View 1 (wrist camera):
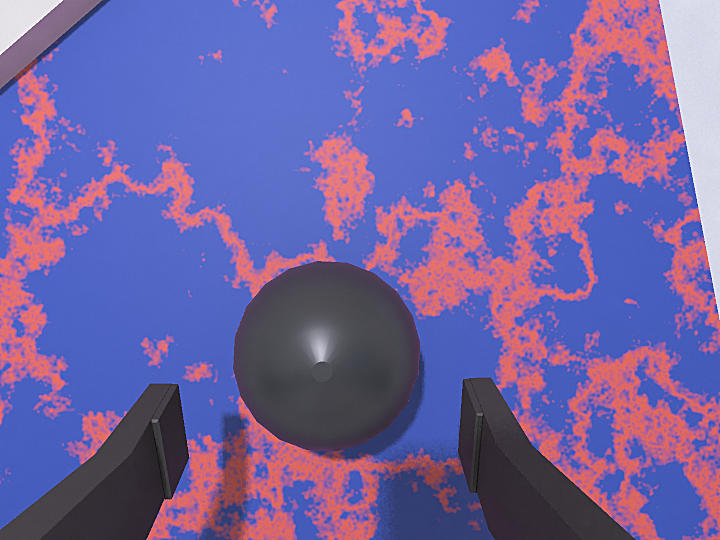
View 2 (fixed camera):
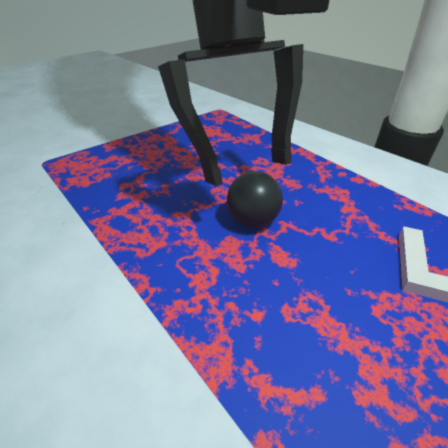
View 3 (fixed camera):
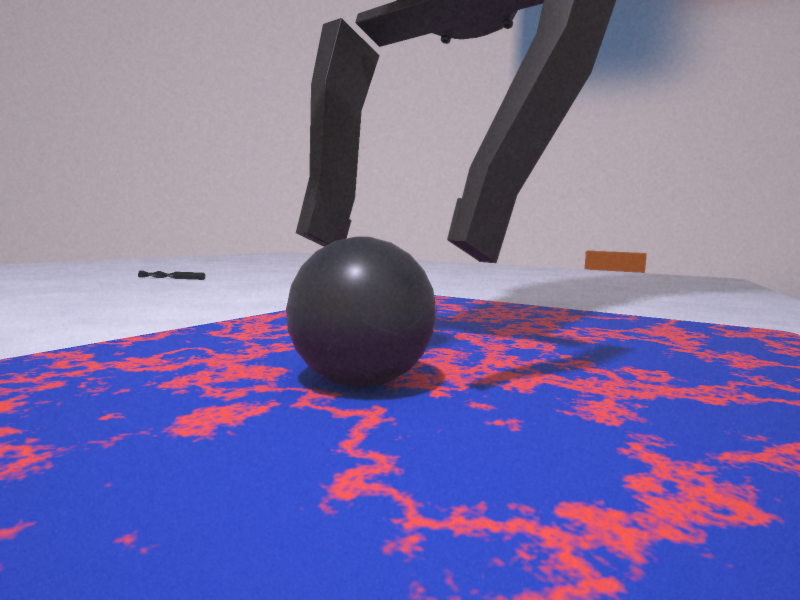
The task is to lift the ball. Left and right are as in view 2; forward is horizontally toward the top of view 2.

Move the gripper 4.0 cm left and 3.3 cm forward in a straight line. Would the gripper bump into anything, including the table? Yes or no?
No
